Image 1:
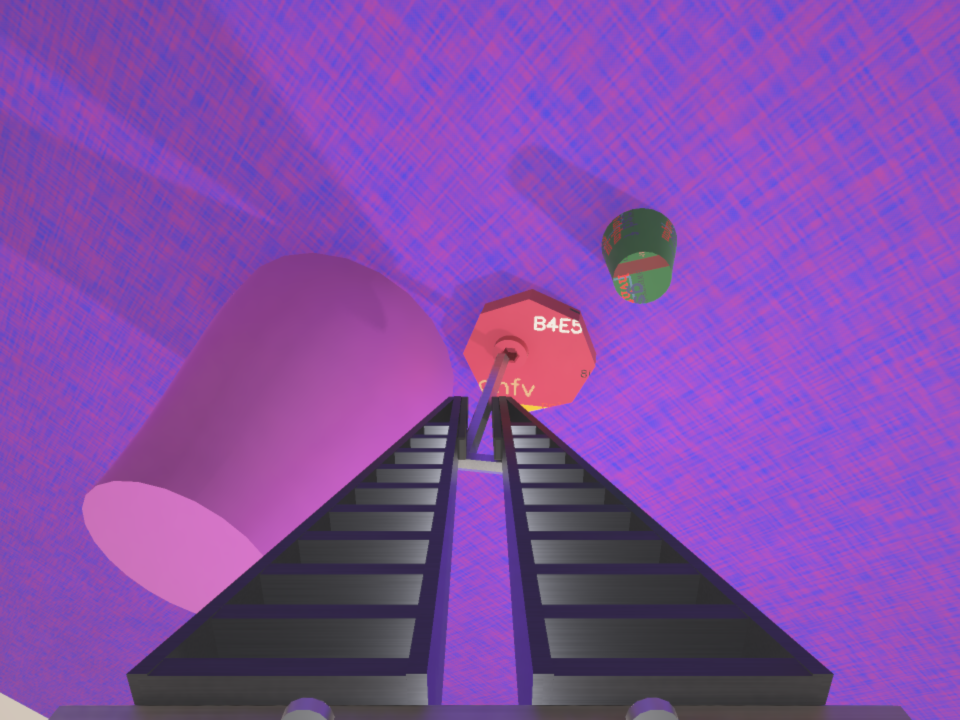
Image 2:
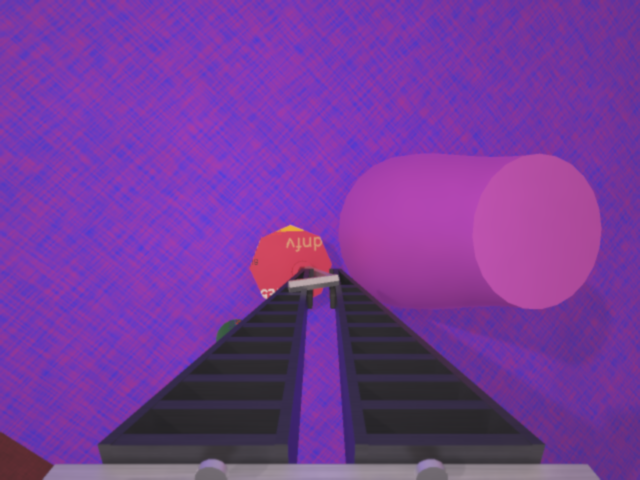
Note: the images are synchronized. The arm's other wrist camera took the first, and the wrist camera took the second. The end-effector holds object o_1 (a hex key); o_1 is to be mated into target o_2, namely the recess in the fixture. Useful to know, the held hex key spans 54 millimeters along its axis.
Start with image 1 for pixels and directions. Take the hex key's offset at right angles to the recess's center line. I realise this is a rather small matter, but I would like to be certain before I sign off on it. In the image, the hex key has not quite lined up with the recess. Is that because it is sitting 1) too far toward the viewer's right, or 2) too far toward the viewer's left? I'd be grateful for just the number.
2
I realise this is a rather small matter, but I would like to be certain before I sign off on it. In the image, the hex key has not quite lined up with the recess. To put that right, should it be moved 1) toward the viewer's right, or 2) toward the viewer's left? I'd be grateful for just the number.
1
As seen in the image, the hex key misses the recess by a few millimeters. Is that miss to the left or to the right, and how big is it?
To the left, 2.0 mm
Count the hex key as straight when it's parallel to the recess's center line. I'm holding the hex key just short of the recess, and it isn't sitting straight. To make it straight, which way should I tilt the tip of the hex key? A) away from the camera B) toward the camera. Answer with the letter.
A
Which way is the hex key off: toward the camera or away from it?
Away from the camera, 1.7 mm.
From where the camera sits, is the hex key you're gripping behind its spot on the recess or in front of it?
Behind
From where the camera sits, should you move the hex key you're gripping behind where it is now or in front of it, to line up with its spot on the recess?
In front
